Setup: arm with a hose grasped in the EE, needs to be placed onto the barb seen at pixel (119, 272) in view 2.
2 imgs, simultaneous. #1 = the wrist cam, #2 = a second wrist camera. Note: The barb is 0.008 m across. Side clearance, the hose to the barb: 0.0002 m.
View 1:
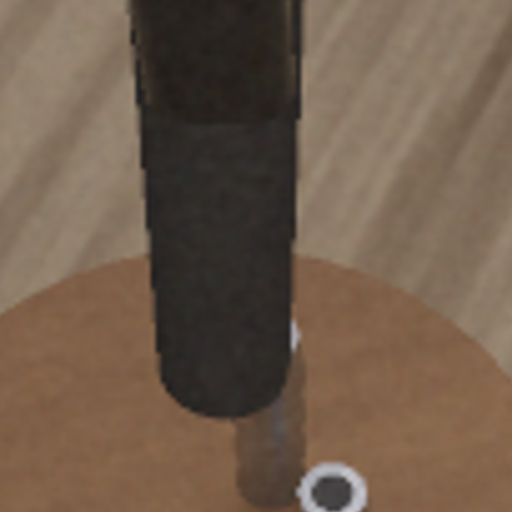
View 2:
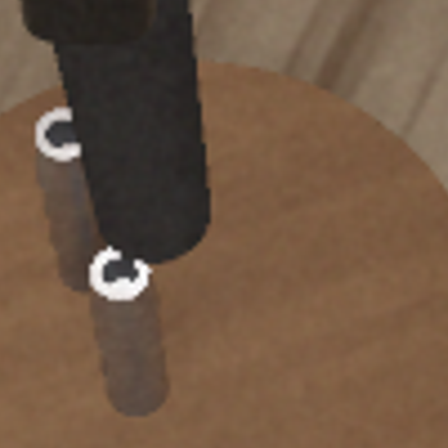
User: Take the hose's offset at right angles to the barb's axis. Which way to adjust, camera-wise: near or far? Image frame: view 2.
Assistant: Near.
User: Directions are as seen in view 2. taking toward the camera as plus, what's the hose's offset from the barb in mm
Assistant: -4.9 mm
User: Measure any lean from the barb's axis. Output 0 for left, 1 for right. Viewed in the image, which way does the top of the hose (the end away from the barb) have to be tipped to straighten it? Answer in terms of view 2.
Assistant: 1
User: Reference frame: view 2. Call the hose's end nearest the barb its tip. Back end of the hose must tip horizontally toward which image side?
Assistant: Right
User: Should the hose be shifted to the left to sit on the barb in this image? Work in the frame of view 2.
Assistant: Yes
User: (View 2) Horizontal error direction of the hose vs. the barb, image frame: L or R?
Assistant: R
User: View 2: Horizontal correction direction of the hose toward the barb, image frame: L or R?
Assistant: L
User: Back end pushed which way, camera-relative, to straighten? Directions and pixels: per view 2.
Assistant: Away from the camera.
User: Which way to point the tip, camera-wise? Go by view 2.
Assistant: Toward the camera.
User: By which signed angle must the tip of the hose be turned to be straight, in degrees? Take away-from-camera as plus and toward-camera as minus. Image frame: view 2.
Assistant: -2°
